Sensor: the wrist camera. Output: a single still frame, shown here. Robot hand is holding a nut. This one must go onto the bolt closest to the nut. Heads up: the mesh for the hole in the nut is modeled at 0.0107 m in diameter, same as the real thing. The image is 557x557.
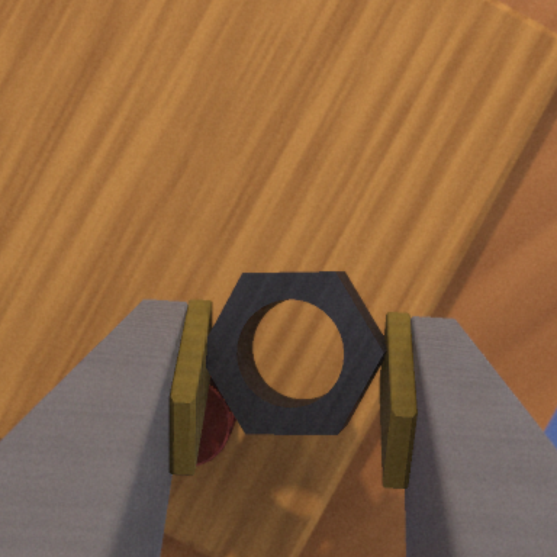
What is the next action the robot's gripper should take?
Tilt the nut's rear end 9 degrees to the right, pivoting on its leading end. Shift the nut 12.5 mm to the left and 8.1 mm toward the bottom of the picture. Then push it straight on.

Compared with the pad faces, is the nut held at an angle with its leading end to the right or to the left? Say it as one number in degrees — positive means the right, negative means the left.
+9
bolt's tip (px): (185, 423)
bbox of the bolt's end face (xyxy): [140, 378, 230, 467]
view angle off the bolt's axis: 9 degrees
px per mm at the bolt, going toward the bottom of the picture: 9.3
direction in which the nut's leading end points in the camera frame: [0.15, -0.05, 0.99]

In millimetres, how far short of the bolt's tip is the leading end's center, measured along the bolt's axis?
Can't tell exactly from nearly end-on: probably 0 to 7 mm. A side view would help.
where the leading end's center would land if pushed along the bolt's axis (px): (302, 347)
